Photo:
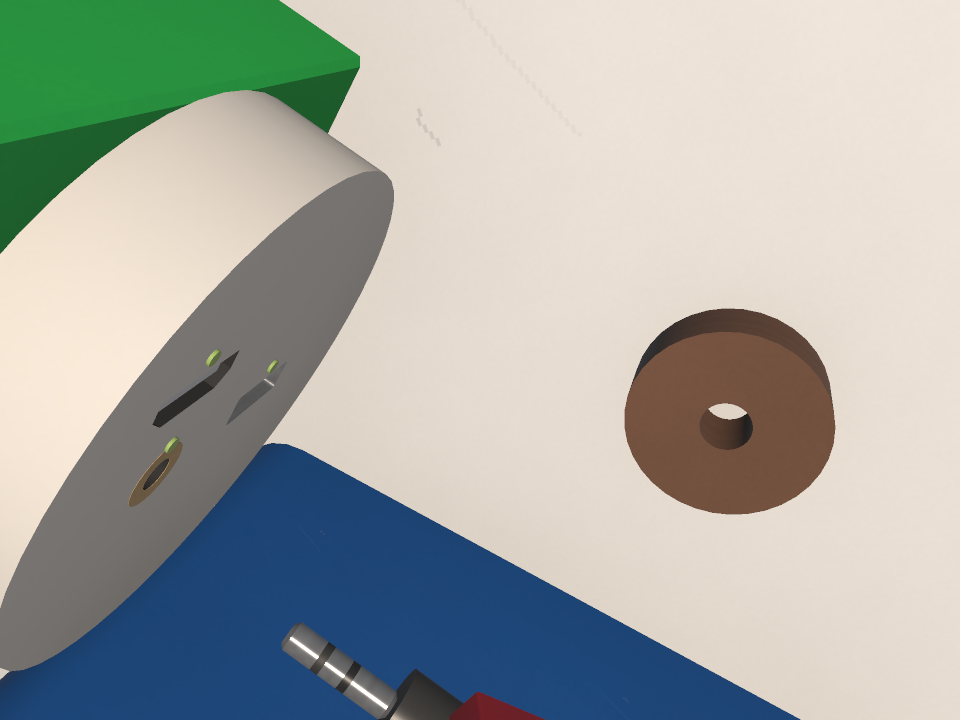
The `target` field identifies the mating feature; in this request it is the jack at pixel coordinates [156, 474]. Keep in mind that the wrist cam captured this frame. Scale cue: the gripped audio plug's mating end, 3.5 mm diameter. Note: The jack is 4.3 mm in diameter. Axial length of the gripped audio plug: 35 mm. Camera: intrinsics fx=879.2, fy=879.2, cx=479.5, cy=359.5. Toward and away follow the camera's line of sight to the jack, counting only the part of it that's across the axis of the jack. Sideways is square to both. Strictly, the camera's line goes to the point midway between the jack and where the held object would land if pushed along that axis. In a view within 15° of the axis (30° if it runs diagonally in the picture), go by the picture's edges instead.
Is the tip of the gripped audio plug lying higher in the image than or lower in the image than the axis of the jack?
lower

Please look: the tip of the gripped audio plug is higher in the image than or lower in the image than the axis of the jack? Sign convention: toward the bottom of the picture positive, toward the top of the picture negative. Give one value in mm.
+5.6

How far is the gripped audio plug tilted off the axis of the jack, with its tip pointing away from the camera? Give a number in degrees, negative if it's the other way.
-0.6
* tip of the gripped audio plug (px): (288, 633)
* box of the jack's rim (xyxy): [142, 458, 169, 489]
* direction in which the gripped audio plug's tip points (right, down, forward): [-0.81, -0.58, 0.02]
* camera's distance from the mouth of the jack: 10.6 cm
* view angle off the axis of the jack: 76.5 degrees
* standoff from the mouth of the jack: 22.4 mm
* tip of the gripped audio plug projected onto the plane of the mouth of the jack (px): (124, 516)
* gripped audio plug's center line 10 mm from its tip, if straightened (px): (362, 685)
